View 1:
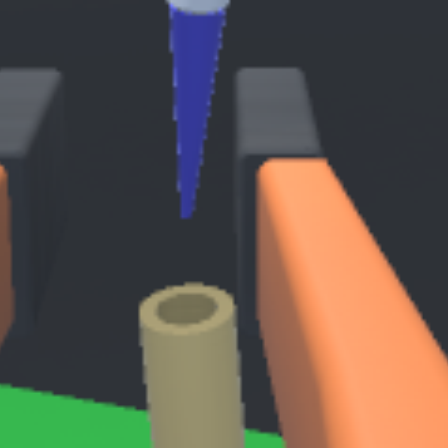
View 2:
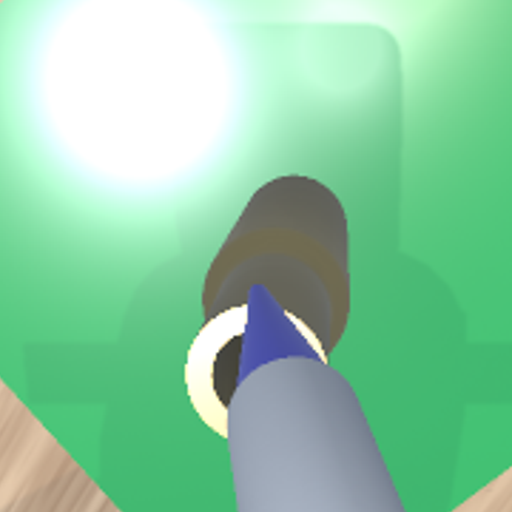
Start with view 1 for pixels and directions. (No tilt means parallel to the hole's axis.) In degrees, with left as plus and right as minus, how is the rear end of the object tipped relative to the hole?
-7°

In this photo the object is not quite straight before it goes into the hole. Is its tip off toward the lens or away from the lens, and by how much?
Away from the lens, 5°

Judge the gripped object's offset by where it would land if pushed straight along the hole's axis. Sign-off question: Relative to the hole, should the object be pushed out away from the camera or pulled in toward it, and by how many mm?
In toward the camera, 11.8 mm

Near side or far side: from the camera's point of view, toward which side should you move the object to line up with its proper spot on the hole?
Near side

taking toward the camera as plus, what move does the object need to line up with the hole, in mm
+11.8 mm

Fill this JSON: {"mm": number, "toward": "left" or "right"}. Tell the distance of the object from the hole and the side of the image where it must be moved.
{"mm": 1.4, "toward": "left"}

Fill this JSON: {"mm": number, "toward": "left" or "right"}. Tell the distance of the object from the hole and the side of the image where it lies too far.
{"mm": 1.4, "toward": "right"}

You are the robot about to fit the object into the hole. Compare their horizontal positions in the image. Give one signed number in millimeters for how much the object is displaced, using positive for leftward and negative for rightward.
-1.4 mm
